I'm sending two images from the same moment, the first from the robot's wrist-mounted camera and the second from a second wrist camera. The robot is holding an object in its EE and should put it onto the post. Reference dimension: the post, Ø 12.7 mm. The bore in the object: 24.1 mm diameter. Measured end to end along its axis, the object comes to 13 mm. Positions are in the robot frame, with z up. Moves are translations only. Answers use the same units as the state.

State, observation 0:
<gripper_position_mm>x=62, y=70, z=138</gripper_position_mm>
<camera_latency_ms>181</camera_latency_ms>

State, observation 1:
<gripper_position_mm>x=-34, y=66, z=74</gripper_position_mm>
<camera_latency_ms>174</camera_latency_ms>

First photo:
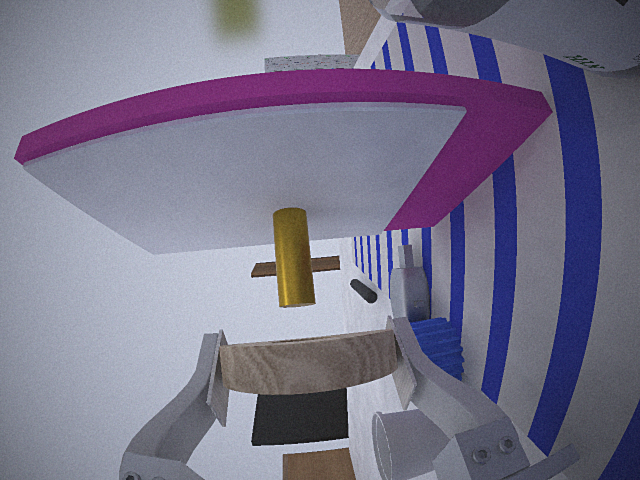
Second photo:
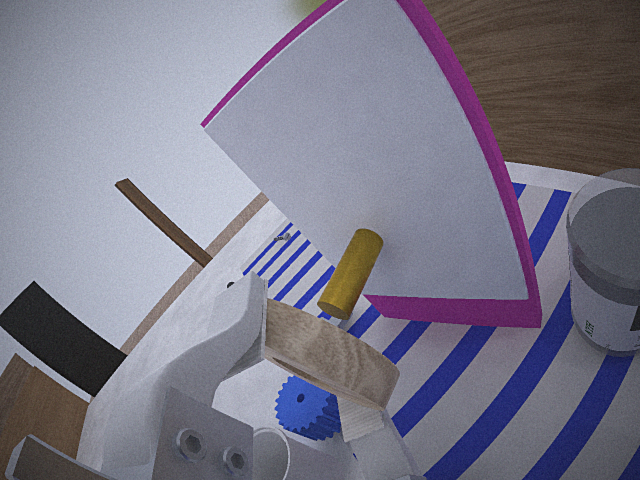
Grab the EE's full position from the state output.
x=-34, y=66, z=74

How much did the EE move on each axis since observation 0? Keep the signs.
x=-96, y=-4, z=-64

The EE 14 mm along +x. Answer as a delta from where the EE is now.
x=14, y=0, z=0
